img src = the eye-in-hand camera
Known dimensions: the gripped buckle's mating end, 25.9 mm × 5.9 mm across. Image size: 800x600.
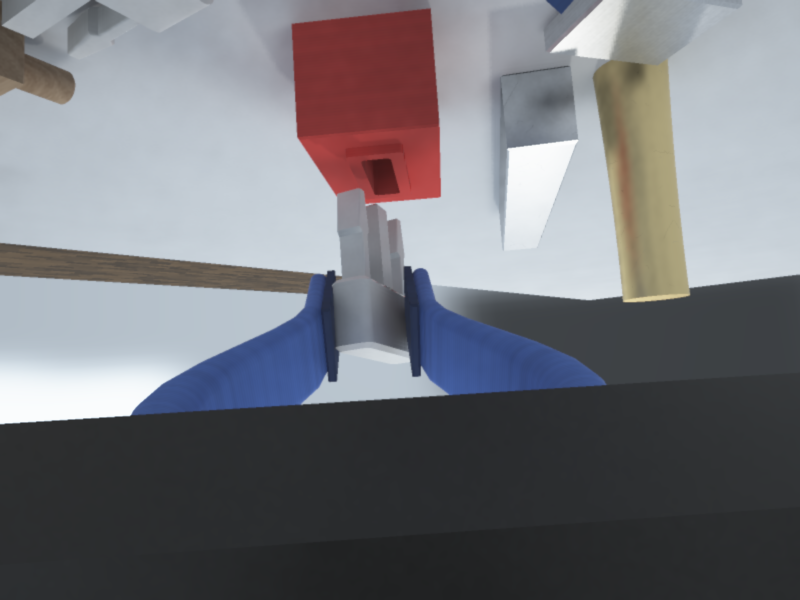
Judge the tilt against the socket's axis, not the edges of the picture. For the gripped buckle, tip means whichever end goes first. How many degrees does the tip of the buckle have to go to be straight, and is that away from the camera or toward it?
8°, toward the camera

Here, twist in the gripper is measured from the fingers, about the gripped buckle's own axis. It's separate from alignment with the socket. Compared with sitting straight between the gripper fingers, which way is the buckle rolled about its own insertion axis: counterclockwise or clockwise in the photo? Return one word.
counterclockwise

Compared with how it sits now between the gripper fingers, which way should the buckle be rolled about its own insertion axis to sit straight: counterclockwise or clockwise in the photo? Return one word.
clockwise

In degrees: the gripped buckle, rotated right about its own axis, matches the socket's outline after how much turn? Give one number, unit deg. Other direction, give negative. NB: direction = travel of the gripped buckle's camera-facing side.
18

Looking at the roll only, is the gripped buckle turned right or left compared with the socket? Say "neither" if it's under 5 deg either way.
Left

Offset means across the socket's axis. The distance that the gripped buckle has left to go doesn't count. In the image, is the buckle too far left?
Yes

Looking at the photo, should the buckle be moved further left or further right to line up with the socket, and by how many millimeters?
Further right, 3 mm

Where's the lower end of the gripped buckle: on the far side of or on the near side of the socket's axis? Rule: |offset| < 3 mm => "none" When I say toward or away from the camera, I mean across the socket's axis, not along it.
none

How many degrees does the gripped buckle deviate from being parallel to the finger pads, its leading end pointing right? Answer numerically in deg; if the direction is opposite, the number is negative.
-1

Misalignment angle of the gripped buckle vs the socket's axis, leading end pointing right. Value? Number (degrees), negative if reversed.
-1

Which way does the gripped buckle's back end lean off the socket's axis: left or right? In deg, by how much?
Right, 1 deg

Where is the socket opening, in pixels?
(382, 178)

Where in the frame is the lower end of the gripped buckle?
(370, 208)

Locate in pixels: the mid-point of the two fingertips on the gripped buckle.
(371, 300)

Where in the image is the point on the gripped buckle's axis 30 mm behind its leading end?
(380, 331)

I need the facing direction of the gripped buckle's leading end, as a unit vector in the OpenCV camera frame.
[-0.08, -0.97, 0.24]

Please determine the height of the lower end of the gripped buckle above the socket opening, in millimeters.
7 mm

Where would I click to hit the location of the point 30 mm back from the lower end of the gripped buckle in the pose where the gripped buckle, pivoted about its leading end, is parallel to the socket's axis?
(378, 333)

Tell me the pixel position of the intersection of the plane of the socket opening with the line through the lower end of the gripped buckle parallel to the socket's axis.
(368, 179)
